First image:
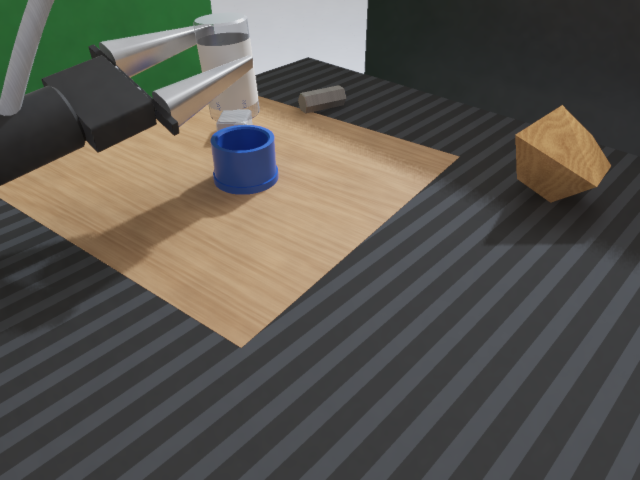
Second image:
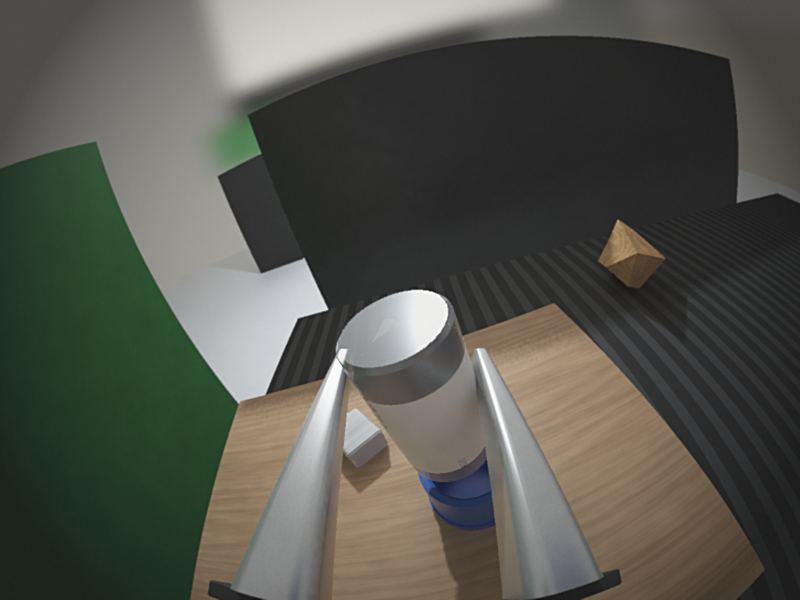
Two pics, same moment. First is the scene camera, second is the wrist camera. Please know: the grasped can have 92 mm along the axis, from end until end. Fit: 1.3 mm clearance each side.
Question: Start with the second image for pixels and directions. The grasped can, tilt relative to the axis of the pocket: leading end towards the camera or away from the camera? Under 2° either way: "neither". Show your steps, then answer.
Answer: If it were straight, the grasped can would be seen about 33° from end-on
It's seen about 33° from end-on
Its top leans 33 - 33 = 0°
Answer: neither
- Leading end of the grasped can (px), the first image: [235, 114]
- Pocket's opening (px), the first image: [242, 138]
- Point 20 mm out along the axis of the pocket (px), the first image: [240, 119]
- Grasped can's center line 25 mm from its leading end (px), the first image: [231, 90]
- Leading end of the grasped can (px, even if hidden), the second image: [450, 444]
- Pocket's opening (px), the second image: [467, 460]
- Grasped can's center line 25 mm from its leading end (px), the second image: [438, 422]
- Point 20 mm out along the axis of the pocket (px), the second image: [463, 444]
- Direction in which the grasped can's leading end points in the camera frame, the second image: [0.35, 0.80, 0.48]
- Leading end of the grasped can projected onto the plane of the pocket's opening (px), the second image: [456, 463]
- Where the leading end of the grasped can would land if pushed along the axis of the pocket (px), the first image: [237, 136]
